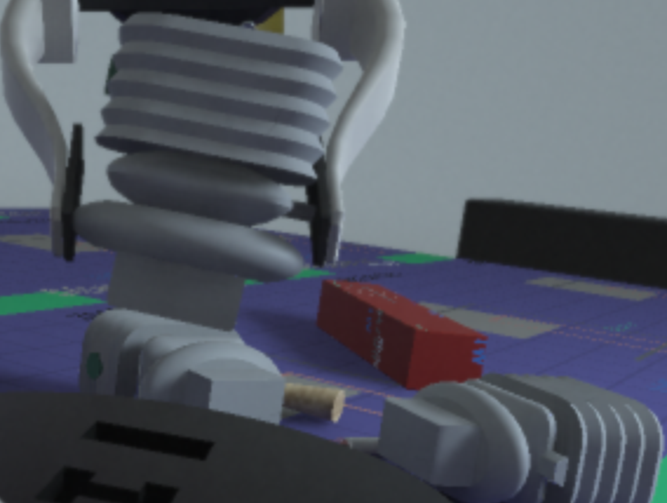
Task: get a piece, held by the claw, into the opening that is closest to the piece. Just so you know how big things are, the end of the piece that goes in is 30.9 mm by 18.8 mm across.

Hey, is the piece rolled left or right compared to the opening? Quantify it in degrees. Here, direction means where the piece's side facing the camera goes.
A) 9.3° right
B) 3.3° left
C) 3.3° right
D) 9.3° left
A
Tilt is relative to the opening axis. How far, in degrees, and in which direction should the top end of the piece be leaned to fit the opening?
5.5° to the left
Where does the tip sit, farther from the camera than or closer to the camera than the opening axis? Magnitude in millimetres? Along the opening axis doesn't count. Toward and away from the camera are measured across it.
Can't tell exactly from this view: probably between 8.0 mm closer and 2.0 mm farther. I'd look again from closer, or from another side.
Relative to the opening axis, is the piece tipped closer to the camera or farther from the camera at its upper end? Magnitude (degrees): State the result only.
7.6° farther
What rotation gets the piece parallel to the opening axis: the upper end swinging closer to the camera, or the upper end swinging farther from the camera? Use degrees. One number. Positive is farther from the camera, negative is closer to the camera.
-7.6
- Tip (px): [167, 317]
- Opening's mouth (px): [148, 440]
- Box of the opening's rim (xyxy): [80, 420, 215, 461]
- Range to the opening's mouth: 29.9 cm
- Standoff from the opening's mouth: 32.4 mm
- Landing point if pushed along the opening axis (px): [151, 443]
